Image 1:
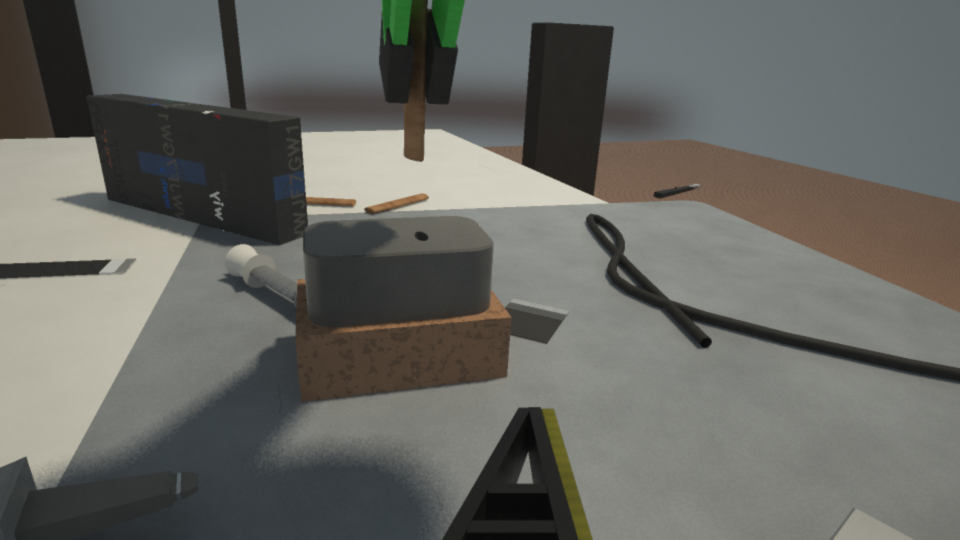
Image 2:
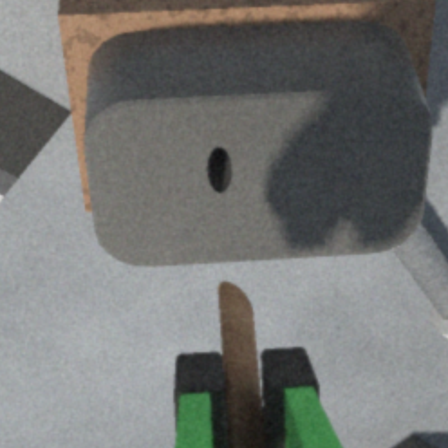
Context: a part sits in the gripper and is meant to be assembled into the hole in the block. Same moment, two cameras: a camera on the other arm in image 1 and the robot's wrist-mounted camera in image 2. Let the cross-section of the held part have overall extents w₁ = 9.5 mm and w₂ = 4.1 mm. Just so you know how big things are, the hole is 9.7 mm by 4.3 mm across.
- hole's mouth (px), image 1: (421, 236)
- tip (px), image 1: (413, 159)
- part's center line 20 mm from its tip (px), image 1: (414, 94)
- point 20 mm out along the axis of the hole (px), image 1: (421, 174)
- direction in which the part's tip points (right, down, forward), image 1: [-0.06, 0.92, 0.39]
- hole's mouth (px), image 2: (219, 170)
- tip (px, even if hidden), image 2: (235, 299)
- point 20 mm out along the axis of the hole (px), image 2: (227, 245)
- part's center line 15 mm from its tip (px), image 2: (240, 364)
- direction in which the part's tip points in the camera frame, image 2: [-0.09, -0.67, 0.74]
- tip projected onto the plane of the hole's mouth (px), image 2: (226, 210)
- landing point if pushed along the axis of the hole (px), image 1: (413, 227)
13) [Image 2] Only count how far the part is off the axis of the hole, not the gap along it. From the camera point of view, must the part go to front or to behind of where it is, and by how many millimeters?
To front, 8.8 mm
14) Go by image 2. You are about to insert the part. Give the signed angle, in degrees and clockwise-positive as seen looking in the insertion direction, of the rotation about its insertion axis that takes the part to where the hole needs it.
+27°
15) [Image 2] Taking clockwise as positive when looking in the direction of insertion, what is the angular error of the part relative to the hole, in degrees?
-27°
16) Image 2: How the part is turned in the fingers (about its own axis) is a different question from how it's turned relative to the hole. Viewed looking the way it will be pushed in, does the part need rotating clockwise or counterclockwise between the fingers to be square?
clockwise
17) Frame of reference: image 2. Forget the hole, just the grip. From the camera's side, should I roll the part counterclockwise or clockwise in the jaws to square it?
clockwise
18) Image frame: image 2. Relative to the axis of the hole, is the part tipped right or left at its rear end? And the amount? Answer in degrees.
1° left
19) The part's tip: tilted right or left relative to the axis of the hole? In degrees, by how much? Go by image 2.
1° right
